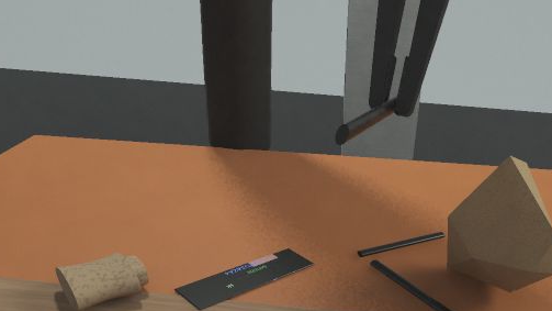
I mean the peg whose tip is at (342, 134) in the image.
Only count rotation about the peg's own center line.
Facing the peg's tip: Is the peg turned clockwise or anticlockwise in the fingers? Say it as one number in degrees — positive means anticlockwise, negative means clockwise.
-19.9
